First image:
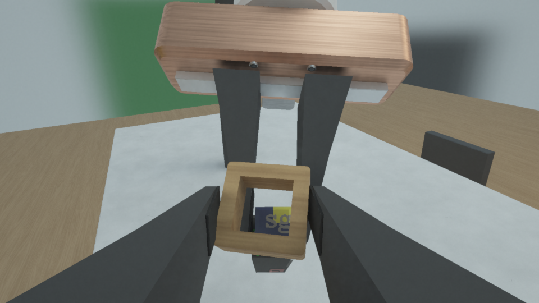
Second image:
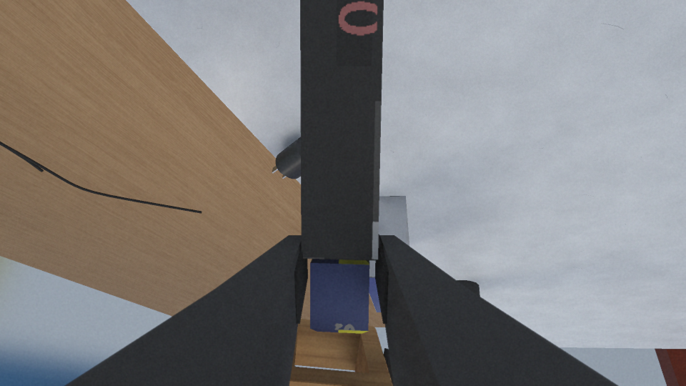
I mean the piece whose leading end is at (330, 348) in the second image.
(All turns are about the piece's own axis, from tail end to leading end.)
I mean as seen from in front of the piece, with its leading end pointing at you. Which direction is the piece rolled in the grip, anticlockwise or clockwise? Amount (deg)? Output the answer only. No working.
anticlockwise, 8°

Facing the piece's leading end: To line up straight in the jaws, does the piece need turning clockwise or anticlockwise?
clockwise

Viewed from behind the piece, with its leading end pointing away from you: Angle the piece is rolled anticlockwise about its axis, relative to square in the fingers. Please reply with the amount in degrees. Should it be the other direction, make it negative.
-8

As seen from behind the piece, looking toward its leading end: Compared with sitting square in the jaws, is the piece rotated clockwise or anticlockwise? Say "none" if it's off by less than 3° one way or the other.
clockwise
